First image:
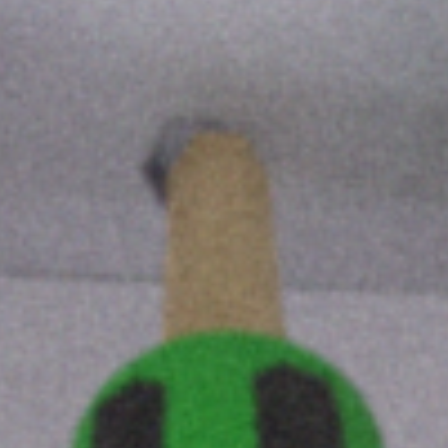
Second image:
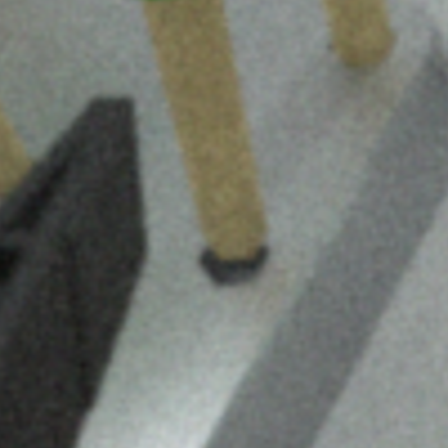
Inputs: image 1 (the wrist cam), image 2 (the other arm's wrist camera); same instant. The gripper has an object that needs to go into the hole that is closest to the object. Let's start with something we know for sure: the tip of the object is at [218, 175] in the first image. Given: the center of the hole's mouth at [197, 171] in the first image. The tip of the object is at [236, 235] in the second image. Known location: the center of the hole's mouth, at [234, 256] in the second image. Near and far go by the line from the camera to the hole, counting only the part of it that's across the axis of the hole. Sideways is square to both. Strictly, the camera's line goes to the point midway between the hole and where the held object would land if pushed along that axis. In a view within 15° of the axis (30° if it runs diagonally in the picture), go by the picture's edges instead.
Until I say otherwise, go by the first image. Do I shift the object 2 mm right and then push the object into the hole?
No. That move goes the wrong way. Swing the object's tail end 2.1° left and 4.3° up in the image, pivoting on its tip. Move the object 2 mm left. Then push it straight in.

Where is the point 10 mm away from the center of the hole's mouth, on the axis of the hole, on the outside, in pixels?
[193, 193]

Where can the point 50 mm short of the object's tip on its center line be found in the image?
[224, 370]

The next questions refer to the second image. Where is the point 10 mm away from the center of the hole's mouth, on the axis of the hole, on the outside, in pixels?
[220, 222]

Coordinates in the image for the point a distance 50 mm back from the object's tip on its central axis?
[189, 29]

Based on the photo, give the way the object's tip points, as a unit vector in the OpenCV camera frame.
[0.00, 0.55, 0.83]

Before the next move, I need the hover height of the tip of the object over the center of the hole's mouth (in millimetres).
3 mm

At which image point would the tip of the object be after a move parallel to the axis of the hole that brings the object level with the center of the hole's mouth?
[239, 244]

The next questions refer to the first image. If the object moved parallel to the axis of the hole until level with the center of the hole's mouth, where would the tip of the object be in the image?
[219, 169]
